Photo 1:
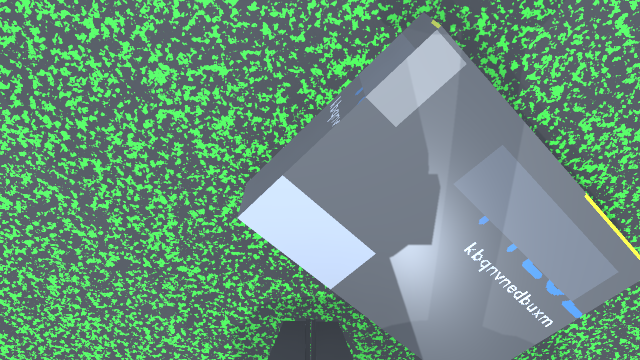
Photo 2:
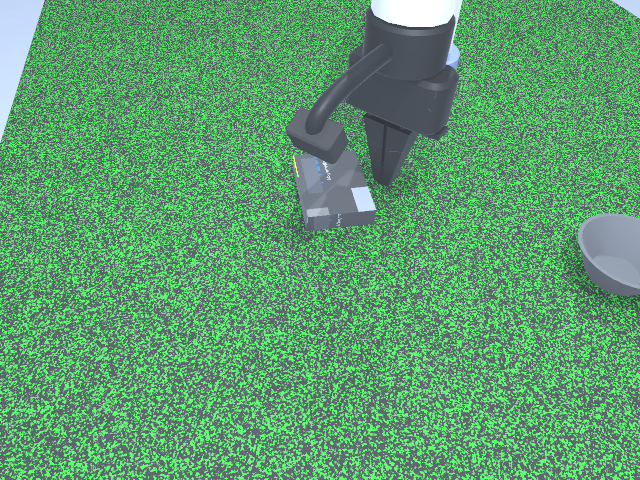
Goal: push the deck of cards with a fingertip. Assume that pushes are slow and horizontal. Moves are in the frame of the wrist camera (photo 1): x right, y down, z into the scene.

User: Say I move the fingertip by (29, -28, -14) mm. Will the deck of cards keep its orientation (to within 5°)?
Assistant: Yes
